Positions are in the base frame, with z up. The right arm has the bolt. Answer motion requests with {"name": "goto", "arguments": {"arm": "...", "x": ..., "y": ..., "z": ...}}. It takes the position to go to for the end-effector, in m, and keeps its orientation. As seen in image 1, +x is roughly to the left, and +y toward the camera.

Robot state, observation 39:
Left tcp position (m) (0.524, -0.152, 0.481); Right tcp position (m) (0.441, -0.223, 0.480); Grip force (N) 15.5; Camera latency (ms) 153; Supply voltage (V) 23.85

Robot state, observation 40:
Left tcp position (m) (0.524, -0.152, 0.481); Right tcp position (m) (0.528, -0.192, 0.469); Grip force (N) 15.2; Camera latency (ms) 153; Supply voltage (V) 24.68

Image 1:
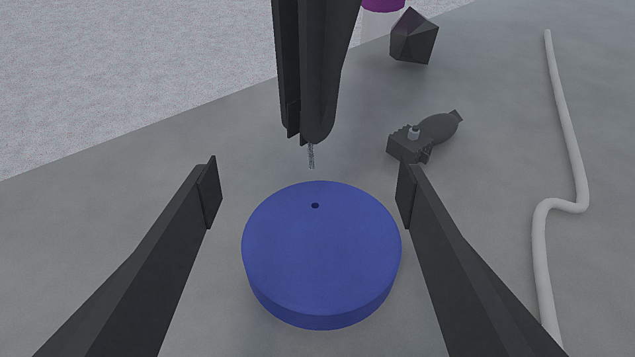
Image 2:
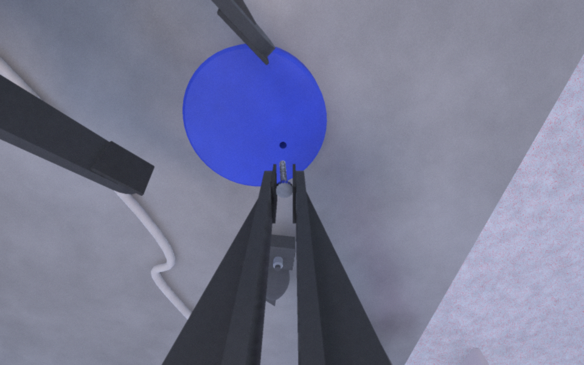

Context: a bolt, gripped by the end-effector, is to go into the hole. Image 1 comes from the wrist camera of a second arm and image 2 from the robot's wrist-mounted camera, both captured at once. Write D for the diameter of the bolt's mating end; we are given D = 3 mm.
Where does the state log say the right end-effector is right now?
(0.528, -0.192, 0.469)

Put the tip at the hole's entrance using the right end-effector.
{"name": "goto", "arguments": {"arm": "right", "x": 0.526, "y": -0.193, "z": 0.440}}
